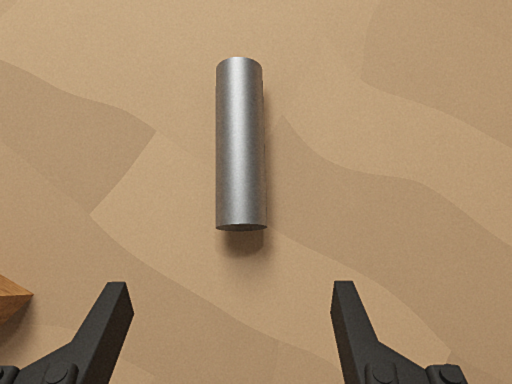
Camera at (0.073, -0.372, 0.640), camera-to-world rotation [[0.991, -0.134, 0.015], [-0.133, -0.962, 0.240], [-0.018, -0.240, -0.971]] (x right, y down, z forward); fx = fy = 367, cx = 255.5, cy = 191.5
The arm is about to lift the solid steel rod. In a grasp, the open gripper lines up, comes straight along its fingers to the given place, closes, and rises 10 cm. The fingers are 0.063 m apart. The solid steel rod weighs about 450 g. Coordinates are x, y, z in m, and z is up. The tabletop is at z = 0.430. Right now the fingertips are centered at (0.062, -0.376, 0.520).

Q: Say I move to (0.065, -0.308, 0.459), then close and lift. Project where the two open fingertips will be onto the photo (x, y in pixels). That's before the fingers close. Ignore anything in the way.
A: (171, 159) and (292, 158)

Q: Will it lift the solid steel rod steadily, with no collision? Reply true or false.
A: false

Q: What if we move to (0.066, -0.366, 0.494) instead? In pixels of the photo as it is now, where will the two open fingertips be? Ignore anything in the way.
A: (161, 269) and (323, 268)

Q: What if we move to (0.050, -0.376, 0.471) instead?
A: (141, 297) and (282, 297)

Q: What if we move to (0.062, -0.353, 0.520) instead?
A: (125, 226) and (318, 224)

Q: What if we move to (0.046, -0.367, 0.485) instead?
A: (119, 278) and (272, 277)

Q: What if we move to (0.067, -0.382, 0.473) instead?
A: (181, 307) and (326, 306)
